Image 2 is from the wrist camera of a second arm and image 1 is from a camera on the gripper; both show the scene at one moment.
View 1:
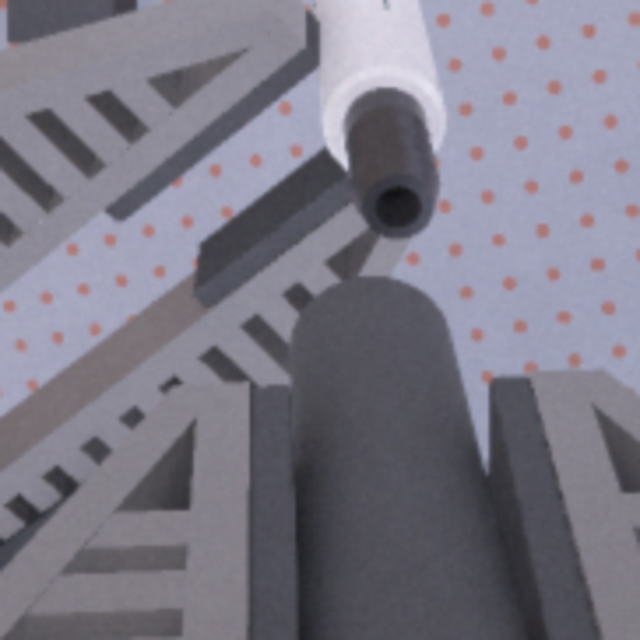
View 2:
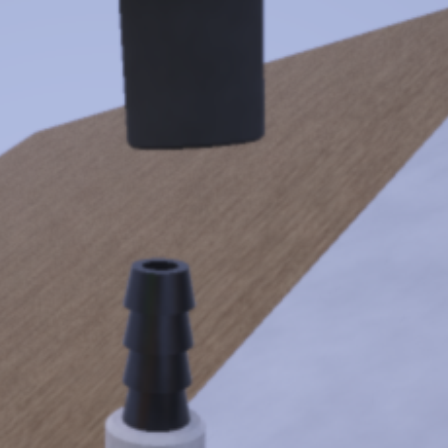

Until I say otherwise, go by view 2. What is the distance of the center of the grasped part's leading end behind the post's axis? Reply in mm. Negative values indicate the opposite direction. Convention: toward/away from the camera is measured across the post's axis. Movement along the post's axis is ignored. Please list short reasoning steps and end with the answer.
View 2: leading end at (195,142), post at (160,265)
View 1: leading end at (370,349), post at (398,207)
Let g be the gap along the axis, d the offset away from view 2's camera, and s the offset to the right in view 2
s ≈ 2.6 mm
In view 2 it looks 9.4 mm out along the axis: 0.97 g + 0.26 d = 9.4
In view 1 it looks -3.3 mm across the axis (right is positive): 0.89 d + 0.45 s = -3.3
Solving: g = 11.0 mm, d = -5.0 mm
Final answer: -5.0

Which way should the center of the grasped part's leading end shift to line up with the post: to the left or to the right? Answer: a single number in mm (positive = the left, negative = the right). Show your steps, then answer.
Leading end at (195,142), post at (160,265)
Gap along the axis ≈ 11.0 mm
Pushed straight on, it lands at (189,282)
Its miss has a component of 30.2 px to the right
Scale that way ≈ 11.75 px/mm
Offset = 30.2 / 11.75 = 2.6 mm
Final answer: 2.6

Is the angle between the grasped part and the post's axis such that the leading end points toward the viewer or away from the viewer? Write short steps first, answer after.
If it were straight, the grasped part would be seen about 82° from end-on
It's seen about 85° from end-on
Its tail end leans 85 - 82 = 3° away from the viewer, so its leading end points toward the viewer
Final answer: Toward

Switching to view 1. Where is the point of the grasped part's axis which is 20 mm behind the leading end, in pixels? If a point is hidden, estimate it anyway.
(391,500)

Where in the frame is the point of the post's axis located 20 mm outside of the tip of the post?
(422,351)

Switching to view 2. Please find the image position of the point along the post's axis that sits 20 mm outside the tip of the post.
(167,13)

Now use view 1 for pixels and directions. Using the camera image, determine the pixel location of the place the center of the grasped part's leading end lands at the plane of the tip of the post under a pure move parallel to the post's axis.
(361,271)

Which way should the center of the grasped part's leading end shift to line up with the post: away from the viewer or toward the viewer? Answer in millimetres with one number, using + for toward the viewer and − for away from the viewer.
4.6

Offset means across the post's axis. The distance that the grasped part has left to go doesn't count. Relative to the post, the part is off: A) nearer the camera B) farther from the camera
B

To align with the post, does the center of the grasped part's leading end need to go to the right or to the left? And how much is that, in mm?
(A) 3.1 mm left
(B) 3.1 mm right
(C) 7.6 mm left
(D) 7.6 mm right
B

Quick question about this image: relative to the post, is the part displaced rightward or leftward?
It's displaced leftward.
